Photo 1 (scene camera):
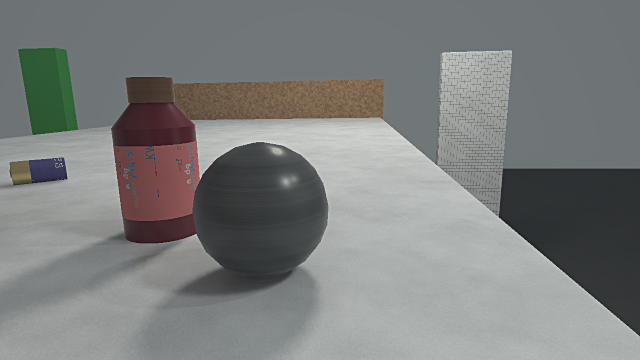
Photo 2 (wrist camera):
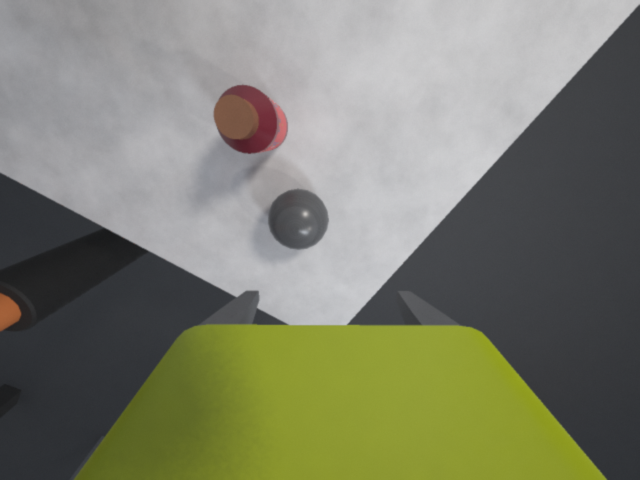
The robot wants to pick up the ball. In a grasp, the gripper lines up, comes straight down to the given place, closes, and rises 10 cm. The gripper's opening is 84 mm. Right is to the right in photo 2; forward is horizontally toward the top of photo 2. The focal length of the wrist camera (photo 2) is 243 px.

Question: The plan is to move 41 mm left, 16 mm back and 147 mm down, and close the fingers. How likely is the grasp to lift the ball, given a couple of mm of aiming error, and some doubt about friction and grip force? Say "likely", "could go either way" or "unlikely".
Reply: could go either way

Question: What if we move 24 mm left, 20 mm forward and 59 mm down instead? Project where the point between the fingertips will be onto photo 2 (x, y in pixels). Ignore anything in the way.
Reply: (296, 230)

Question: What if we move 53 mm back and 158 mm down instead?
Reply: (324, 257)
